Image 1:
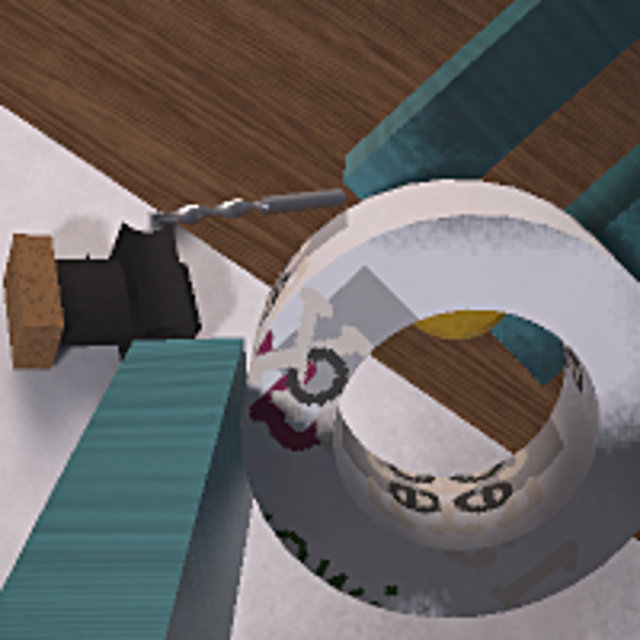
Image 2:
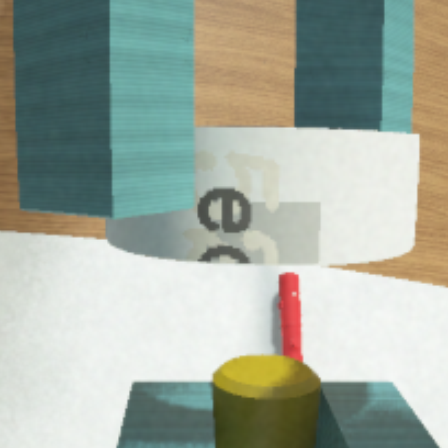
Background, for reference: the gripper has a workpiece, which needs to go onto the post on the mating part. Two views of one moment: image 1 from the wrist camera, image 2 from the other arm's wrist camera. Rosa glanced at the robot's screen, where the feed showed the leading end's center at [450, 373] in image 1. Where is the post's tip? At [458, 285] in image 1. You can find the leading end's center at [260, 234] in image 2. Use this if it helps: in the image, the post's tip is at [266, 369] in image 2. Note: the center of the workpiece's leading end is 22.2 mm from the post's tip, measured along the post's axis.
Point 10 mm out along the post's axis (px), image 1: [466, 307]
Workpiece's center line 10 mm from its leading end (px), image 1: [459, 406]
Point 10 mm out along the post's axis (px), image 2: [268, 312]
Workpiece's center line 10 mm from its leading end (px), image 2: [260, 175]
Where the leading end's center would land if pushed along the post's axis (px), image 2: [256, 357]
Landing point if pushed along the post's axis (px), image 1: [436, 316]

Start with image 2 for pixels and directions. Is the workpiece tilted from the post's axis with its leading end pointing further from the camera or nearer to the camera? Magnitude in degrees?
1 degree further

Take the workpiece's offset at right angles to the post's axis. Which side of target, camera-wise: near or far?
Far.

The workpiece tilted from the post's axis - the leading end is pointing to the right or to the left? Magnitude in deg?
1 degree right

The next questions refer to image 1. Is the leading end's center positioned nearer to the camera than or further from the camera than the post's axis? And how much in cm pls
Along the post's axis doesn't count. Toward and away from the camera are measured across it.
0.4 cm further

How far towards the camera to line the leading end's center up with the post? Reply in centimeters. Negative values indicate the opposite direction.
0.4
